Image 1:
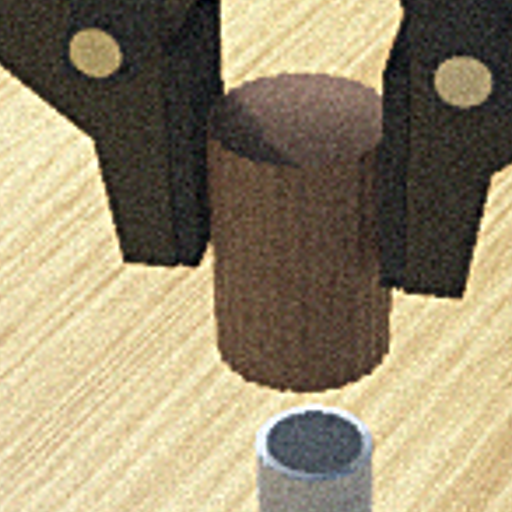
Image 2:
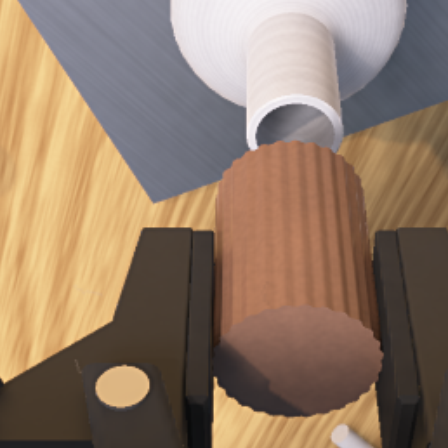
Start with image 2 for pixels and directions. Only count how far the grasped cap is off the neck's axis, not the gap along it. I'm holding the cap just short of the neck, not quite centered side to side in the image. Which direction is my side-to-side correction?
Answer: Rightward.

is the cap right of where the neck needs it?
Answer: no

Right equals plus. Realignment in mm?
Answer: 1.0 mm
